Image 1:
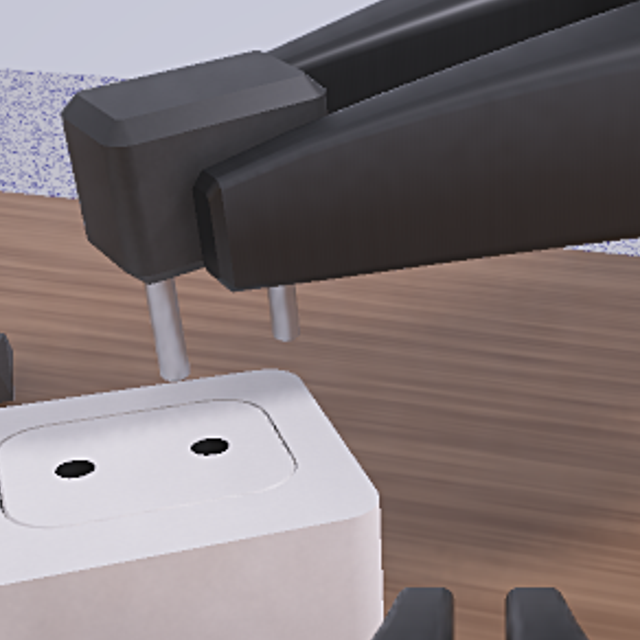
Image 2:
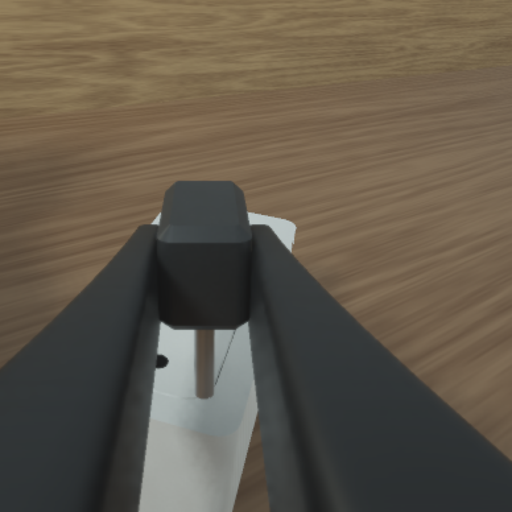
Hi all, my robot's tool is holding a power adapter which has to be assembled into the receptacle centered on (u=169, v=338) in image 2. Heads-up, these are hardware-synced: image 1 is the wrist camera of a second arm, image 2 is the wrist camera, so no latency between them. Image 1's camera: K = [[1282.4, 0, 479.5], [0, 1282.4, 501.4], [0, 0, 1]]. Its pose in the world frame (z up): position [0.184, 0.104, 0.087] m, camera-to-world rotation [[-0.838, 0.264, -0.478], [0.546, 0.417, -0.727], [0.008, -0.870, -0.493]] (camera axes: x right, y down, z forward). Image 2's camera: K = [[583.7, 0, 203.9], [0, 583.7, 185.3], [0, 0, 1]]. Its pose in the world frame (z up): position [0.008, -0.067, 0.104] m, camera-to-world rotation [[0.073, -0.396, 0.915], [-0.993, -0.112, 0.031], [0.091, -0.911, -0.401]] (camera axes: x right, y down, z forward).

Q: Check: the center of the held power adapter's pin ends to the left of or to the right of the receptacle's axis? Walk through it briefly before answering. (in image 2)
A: Tip at (204, 368), receptacle at (169, 338)
Gap along the axis ≈ 7.9 mm
Pushed straight in, it lands at (201, 393)
Its miss has a component of 36.8 px right
Scale that way ≈ 3.91 px/mm
Offset = 36.8 / 3.91 = 9.4 mm
Answer: Right
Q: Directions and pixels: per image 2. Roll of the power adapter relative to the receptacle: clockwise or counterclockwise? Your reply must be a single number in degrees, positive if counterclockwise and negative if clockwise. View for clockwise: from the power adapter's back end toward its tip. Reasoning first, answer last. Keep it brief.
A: Across its tip, its midline runs from (195, 368) to (213, 368)
Matched to the receptacle, that would run from (195, 366) to (212, 369)
So it's rolled about 15° counterclockwise
Answer: 15
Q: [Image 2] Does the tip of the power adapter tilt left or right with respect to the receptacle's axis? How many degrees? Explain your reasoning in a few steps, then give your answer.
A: Tip at (204, 368)
30 mm back along its center line: (204, 251)
If it were straight, that would be at (217, 258)
The difference has a component of 12.9 px left
At about 4.61 px/mm, that's 12.9 / 4.61 = 2.8 mm
Its back end leans asin(2.8 / 30) = 5° that way, so its tip points right
Answer: 5 deg right
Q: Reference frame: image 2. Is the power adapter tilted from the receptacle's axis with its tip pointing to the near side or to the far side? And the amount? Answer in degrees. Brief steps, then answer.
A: If it were straight, the power adapter would be seen about 49° from end-on
It's seen about 54° from end-on
Its back end leans 54 - 49 = 5° to the far side, so its tip points to the near side
Answer: 5 deg to the near side
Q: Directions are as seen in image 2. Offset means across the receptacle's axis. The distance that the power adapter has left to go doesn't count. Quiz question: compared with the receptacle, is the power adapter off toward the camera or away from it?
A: Toward it
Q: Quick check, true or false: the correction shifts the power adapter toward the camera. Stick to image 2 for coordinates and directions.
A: False
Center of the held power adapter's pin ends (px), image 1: (232, 355)
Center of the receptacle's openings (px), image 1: (143, 457)
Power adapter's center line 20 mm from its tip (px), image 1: (214, 234)
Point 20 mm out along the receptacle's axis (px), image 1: (125, 326)
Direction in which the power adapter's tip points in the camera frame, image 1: [0.01, 0.80, 0.60]
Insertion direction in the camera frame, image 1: [-0.01, 0.87, 0.49]
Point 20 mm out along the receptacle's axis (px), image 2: (174, 276)
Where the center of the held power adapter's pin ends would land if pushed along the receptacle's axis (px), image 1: (237, 402)
